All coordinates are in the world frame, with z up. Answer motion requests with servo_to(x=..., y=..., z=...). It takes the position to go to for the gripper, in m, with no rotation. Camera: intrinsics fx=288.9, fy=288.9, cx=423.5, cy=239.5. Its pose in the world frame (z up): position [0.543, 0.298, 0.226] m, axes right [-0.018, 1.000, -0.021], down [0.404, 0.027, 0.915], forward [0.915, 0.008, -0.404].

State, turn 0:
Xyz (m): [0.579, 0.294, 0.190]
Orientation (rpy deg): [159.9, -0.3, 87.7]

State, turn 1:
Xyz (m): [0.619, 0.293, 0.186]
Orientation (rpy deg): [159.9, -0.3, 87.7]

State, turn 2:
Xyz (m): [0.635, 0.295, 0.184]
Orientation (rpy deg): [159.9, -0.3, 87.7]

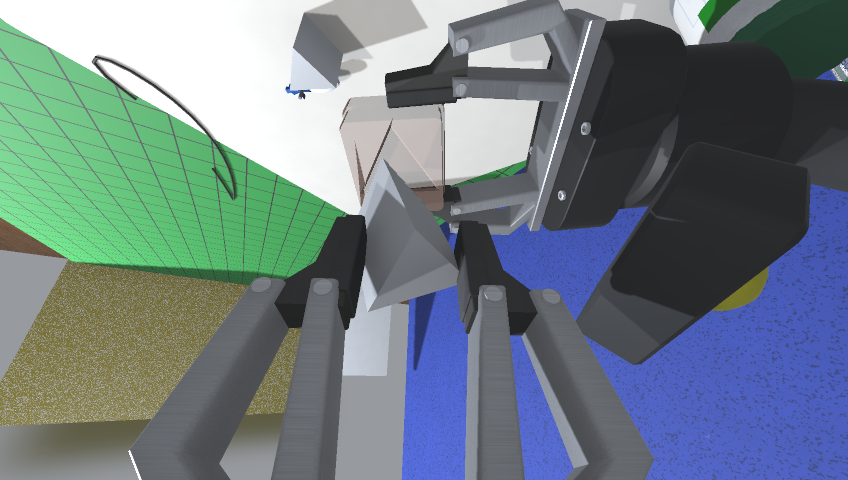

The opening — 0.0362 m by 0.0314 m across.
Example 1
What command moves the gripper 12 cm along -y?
servo_to(x=0.635, y=0.175, z=0.184)
